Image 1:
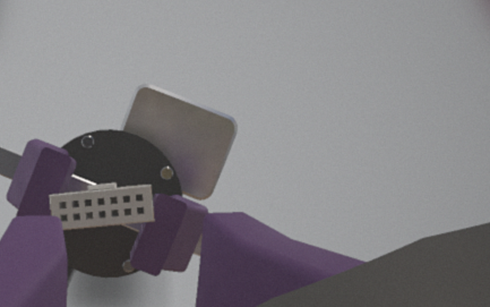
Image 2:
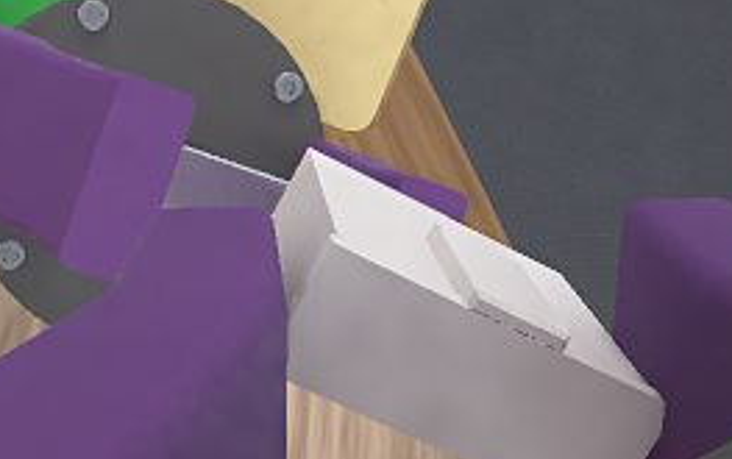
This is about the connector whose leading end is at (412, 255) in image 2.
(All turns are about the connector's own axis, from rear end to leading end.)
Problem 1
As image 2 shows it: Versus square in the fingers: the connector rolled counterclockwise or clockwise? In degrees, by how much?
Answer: 28° clockwise
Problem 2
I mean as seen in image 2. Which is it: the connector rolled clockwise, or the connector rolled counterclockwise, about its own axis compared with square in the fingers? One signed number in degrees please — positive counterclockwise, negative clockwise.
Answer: -28
